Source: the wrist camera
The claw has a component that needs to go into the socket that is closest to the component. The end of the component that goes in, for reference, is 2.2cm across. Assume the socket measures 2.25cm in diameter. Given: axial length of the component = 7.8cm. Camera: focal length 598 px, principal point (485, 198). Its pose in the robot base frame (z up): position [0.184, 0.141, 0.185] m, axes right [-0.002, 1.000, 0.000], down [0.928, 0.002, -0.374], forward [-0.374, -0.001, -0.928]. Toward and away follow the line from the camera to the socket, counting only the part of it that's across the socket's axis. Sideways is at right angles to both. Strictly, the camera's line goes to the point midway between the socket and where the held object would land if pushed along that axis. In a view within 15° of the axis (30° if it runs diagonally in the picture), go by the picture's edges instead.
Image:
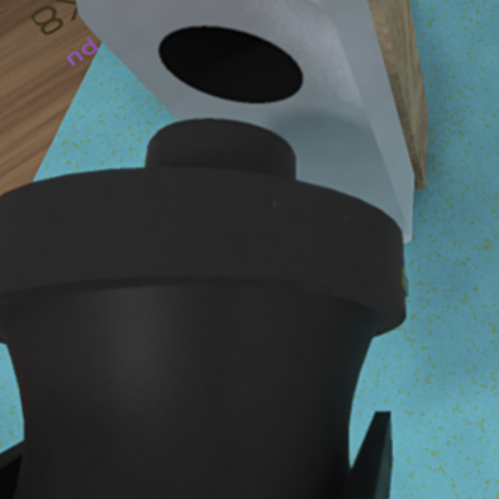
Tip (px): (225, 150)
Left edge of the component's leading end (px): (152, 142)
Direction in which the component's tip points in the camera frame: [-0.09, -0.92, 0.37]
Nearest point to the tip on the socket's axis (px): (219, 144)
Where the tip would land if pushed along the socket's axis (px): (239, 76)
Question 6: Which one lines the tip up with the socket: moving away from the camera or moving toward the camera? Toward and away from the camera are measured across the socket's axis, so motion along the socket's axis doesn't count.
Toward
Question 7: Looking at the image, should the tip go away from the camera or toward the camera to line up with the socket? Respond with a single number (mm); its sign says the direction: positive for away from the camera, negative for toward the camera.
-2.1
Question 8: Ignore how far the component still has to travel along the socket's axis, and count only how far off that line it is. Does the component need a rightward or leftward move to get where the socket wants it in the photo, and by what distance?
Leftward, 1.0 mm
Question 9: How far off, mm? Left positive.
-1.0 mm
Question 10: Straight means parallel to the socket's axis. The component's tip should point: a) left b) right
b
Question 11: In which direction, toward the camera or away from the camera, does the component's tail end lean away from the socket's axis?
Toward
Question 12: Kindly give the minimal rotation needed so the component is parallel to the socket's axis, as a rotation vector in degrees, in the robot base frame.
[0, 0, -5]
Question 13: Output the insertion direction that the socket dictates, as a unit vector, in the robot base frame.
[-1.00, 0.00, 0.00]
